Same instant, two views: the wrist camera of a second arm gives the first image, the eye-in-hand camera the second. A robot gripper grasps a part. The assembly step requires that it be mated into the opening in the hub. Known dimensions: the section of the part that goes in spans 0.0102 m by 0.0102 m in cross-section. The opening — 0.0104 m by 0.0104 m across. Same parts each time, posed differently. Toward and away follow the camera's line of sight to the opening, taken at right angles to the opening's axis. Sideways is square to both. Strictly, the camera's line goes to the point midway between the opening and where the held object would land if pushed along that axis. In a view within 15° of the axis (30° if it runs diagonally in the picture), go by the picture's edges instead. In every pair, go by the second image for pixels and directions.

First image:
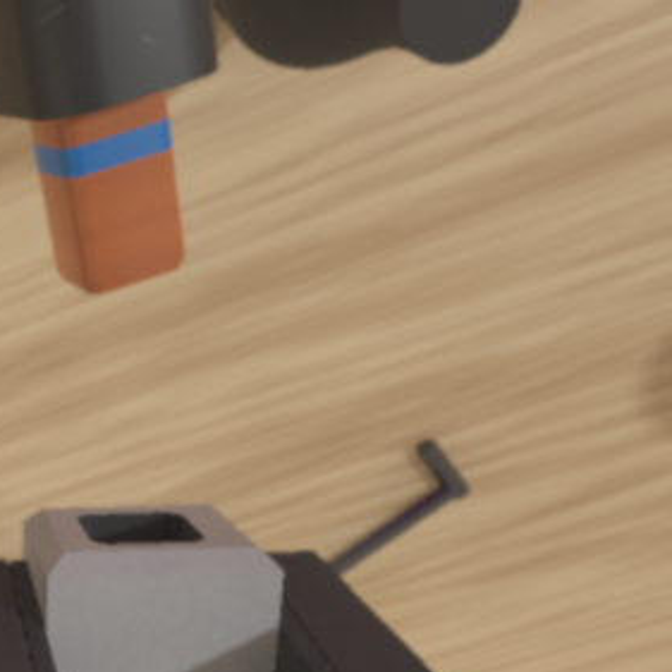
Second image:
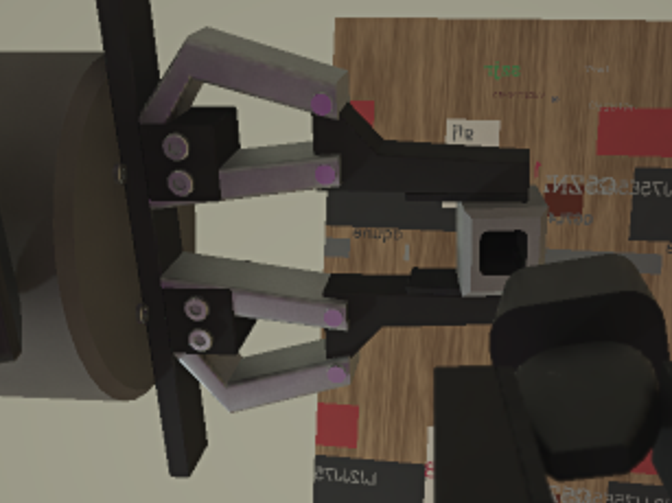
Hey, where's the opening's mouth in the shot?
(503, 253)
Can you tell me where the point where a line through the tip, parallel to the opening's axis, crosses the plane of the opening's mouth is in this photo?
(551, 250)

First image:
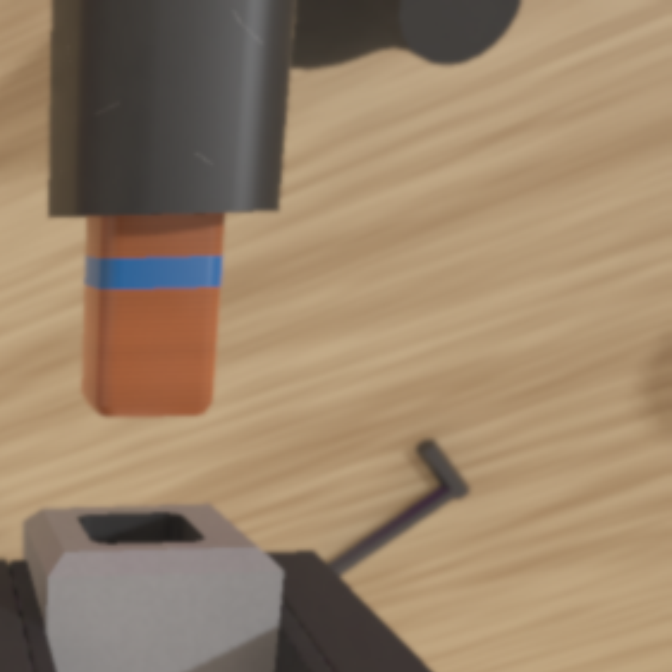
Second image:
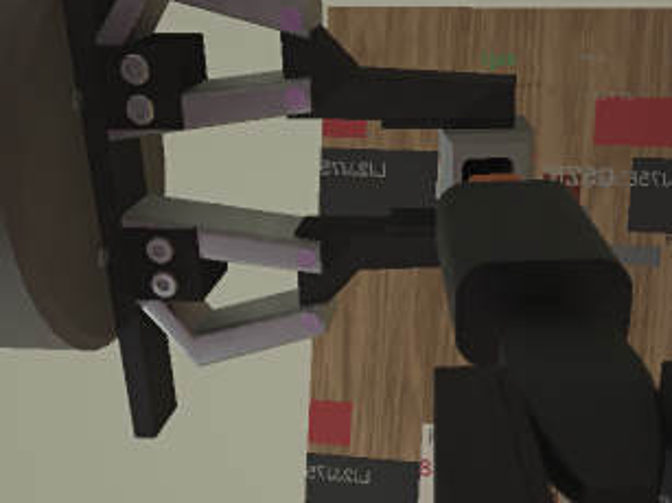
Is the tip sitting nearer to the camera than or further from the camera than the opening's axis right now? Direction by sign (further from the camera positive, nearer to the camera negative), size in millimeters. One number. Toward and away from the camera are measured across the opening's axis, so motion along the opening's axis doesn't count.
0.0
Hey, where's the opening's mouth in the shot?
(487, 183)
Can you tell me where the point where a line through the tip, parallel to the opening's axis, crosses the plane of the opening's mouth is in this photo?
(487, 183)

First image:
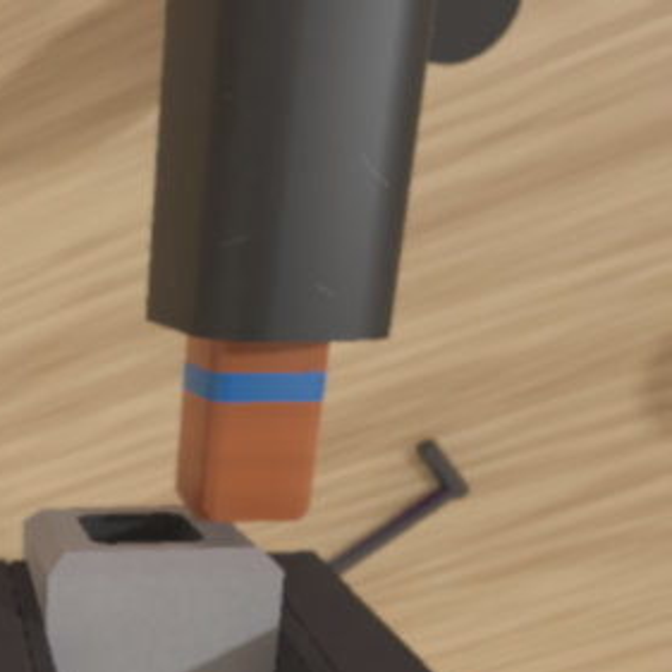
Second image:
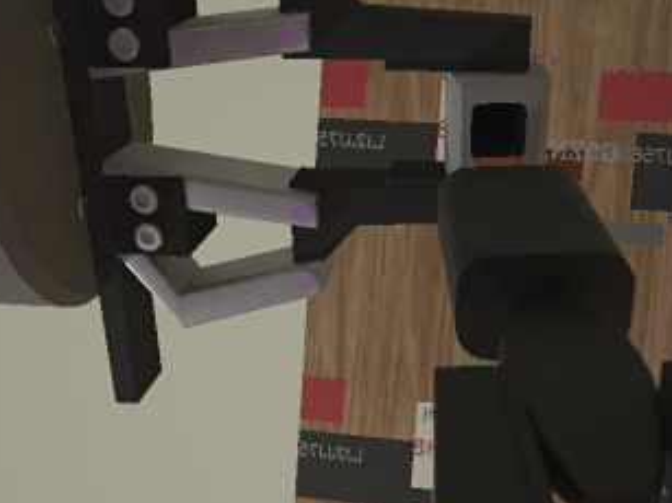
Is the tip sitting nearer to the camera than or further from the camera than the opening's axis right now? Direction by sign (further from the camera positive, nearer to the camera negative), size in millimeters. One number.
8.2
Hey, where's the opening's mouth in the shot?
(498, 131)
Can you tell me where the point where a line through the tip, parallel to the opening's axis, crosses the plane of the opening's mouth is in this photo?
(495, 179)

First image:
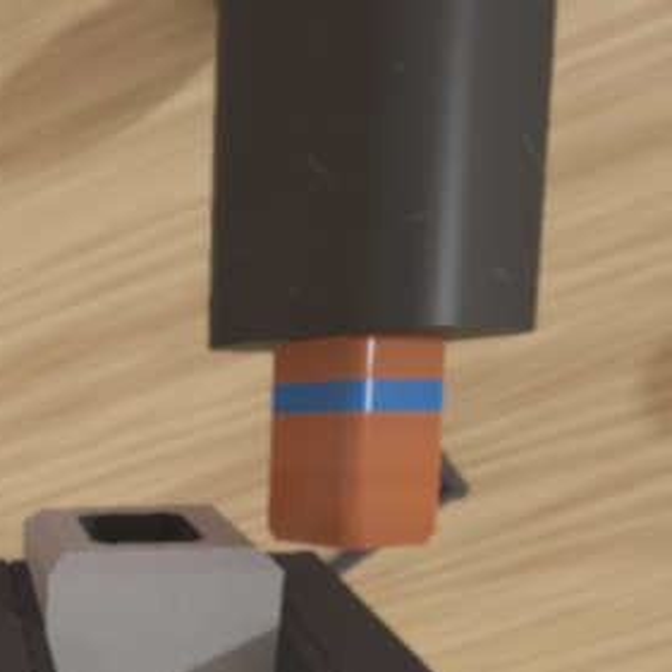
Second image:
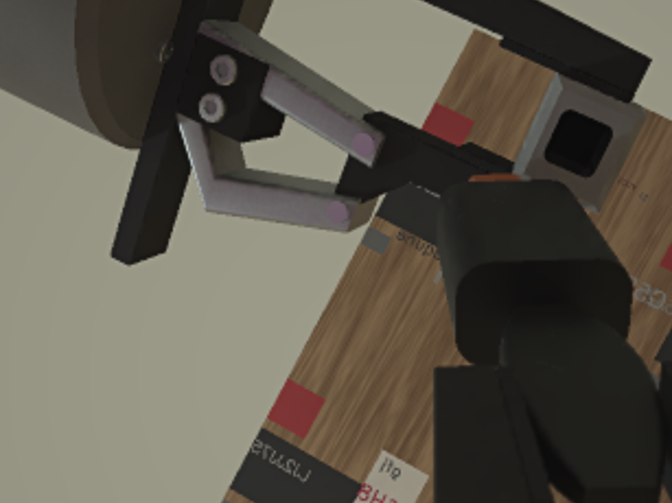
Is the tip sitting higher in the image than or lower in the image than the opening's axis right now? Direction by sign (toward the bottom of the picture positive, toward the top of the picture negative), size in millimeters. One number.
10.5
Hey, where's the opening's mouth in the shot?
(578, 144)
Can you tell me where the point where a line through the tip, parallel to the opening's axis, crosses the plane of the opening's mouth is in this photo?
(494, 197)
